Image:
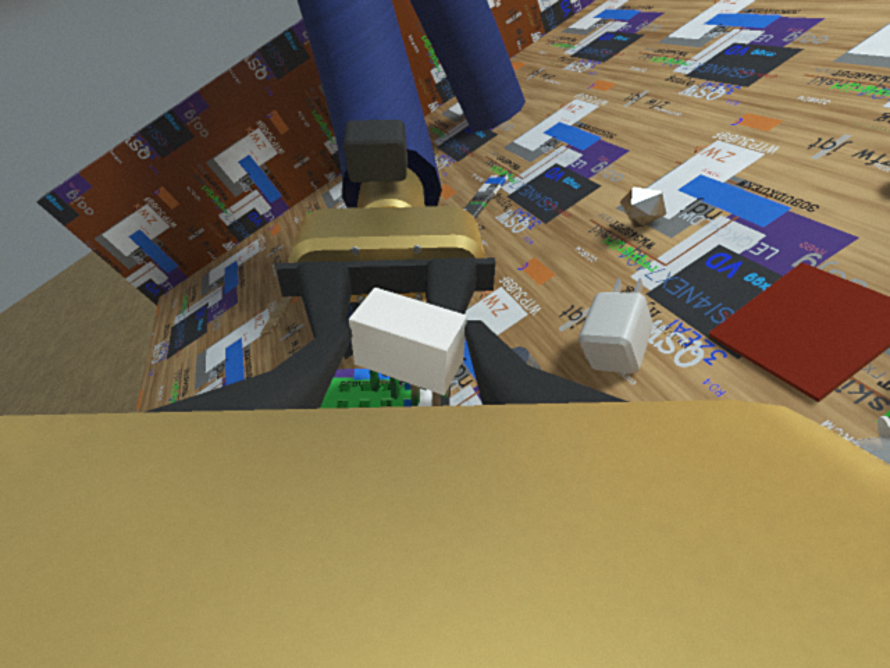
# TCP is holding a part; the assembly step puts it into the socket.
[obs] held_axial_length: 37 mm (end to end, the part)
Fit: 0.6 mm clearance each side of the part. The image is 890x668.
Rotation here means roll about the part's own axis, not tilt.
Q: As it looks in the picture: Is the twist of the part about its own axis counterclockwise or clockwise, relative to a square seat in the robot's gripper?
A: clockwise
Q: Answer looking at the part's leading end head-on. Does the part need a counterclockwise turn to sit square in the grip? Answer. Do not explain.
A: no
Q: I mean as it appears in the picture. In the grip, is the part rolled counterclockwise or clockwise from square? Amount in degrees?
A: clockwise, 24.6°
